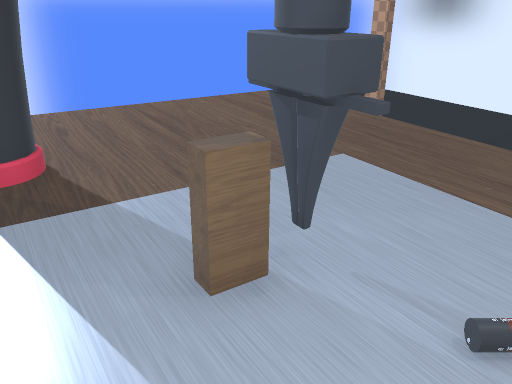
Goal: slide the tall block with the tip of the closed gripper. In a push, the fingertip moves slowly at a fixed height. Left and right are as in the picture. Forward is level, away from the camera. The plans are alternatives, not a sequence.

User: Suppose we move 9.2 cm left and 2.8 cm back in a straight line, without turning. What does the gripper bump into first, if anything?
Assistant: The tall block

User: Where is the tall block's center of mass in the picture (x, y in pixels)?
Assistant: (230, 213)

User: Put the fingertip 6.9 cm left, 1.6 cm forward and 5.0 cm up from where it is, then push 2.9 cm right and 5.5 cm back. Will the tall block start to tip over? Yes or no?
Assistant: Yes

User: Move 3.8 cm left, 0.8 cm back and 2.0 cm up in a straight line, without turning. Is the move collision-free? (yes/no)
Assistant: no
